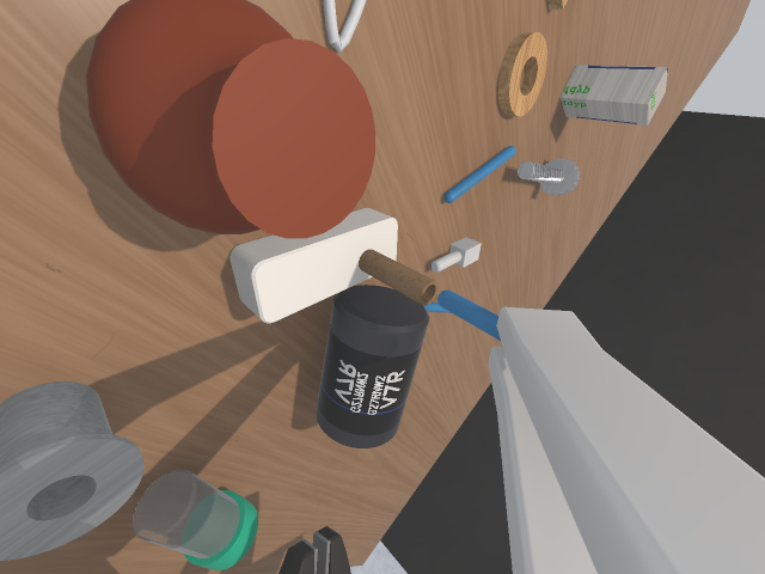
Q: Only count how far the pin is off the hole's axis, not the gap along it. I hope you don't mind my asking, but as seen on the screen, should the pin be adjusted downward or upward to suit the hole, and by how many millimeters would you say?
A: Downward, 1.1 mm
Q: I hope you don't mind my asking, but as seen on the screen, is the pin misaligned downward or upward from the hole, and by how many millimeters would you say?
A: Upward, 1.1 mm
